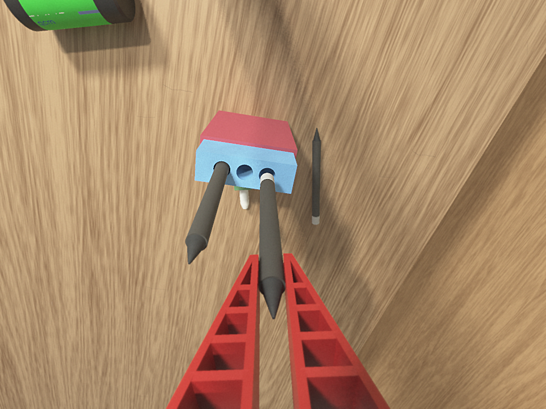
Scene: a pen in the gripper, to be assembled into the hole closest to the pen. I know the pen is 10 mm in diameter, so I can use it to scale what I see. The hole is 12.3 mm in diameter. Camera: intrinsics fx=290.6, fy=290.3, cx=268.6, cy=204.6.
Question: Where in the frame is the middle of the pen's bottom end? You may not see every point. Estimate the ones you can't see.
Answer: [267, 179]

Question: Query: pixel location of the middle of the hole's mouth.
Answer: [267, 175]

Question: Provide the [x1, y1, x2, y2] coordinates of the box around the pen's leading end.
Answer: [261, 173, 272, 184]

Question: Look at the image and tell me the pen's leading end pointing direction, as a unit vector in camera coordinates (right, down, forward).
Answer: [-0.02, -0.43, 0.90]

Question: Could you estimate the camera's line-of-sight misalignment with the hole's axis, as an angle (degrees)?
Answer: 22°

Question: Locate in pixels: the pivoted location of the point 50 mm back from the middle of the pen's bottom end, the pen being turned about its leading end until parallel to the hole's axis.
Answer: [268, 213]

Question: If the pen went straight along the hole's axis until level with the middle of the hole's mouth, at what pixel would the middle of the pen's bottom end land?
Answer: [267, 175]

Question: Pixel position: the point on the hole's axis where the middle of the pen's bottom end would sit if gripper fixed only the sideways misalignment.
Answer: [267, 179]

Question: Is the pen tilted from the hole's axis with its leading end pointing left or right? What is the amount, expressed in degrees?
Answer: 0°

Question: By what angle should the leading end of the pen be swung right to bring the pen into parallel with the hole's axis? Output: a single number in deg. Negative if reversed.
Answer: 0

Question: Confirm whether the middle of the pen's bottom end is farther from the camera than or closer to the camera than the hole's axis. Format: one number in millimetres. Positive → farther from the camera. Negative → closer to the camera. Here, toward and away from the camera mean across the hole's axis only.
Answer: -0.2

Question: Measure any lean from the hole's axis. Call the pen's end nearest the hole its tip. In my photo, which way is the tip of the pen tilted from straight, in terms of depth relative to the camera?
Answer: Away from the camera

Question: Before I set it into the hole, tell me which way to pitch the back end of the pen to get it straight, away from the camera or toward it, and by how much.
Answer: Away from the camera by 3°
